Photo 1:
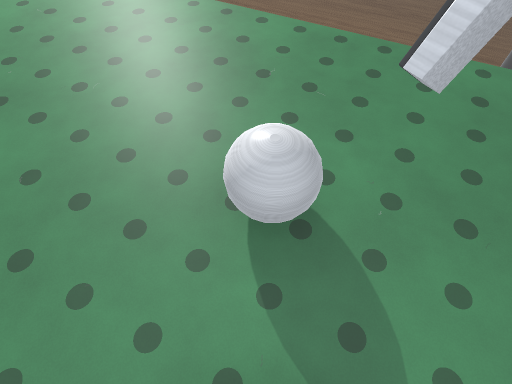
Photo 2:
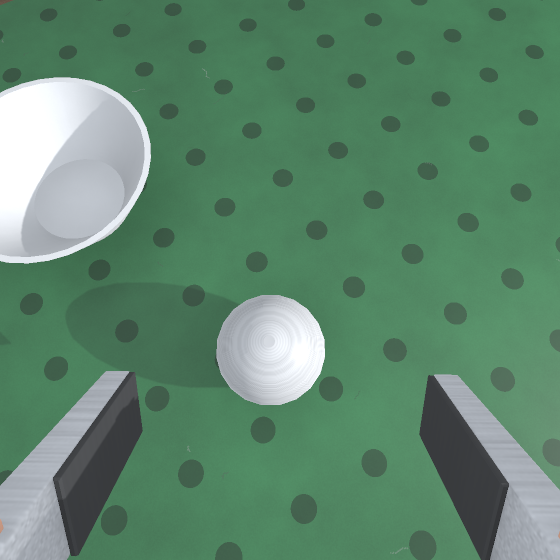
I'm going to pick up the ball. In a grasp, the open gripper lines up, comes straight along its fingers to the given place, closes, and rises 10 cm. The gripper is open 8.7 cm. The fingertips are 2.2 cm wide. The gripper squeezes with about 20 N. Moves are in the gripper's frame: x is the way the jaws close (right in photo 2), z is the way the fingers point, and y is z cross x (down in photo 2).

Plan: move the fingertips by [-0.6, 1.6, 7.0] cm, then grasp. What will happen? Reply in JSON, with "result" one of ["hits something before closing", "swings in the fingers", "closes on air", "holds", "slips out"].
{"result": "holds"}

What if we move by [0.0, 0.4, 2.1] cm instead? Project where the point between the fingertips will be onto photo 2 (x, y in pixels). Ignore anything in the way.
[281, 377]

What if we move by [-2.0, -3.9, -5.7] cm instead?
[121, 424]

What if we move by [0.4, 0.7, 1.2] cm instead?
[293, 397]

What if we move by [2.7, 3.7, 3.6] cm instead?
[343, 423]
